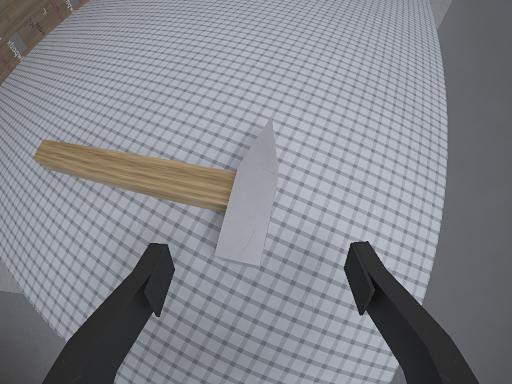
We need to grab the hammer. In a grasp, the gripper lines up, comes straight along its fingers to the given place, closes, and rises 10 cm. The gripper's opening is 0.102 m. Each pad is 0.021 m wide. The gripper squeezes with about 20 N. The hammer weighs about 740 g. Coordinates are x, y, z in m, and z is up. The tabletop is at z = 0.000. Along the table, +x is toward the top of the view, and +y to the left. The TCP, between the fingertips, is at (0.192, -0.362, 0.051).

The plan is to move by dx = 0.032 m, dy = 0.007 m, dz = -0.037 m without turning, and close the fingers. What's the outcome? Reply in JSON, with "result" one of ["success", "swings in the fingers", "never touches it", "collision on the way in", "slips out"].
{"result": "success"}

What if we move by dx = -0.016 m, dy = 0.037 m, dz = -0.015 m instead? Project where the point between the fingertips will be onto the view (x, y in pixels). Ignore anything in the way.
(198, 285)

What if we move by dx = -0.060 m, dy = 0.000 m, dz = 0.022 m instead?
(259, 376)
